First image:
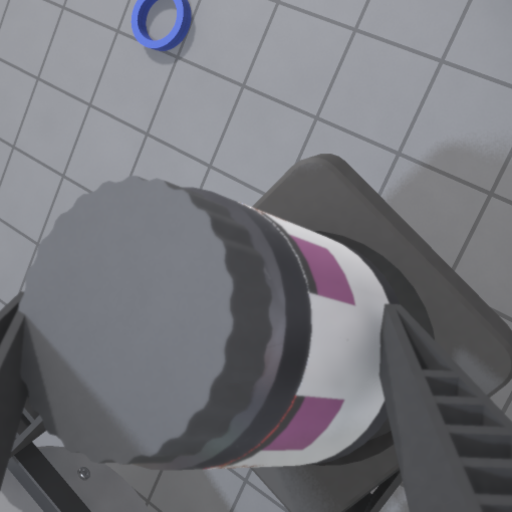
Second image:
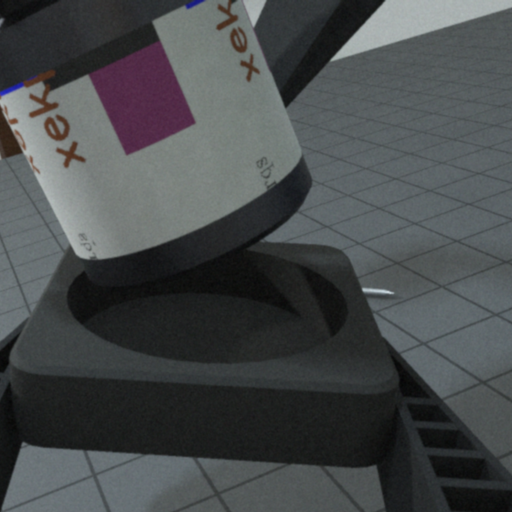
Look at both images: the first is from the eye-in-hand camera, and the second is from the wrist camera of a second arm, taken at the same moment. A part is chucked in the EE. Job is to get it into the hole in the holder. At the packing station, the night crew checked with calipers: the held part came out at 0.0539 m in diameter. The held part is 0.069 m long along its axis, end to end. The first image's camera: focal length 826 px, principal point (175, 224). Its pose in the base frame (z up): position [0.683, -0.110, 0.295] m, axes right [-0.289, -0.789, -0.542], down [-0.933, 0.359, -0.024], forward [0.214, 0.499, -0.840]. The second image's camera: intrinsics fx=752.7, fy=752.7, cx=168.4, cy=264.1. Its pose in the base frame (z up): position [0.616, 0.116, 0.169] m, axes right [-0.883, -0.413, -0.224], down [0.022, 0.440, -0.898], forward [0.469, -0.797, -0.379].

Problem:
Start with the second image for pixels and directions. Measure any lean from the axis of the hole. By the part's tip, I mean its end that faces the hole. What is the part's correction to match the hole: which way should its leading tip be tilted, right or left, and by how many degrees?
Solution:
Left, 26 degrees

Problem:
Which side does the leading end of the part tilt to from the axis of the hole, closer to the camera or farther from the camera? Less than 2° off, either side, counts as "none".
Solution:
none

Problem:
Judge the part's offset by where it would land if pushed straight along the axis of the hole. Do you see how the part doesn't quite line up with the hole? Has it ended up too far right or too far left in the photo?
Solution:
It's ended up too far left.

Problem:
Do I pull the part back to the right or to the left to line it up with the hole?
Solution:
right

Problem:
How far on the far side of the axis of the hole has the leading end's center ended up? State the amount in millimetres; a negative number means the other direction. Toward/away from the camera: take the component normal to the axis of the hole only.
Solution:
4.2

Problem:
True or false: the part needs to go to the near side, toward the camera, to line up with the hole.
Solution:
True
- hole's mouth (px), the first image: (310, 349)
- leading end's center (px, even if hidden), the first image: (304, 348)
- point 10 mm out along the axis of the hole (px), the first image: (301, 361)
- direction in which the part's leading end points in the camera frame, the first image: [0.61, 0.20, 0.76]
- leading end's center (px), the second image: (200, 231)
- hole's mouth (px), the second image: (206, 294)
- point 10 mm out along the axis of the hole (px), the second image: (208, 253)
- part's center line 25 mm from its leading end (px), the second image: (154, 129)
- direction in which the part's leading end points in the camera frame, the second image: [0.41, 0.86, 0.30]
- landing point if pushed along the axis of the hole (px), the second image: (198, 286)
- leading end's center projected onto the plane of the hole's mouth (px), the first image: (316, 334)
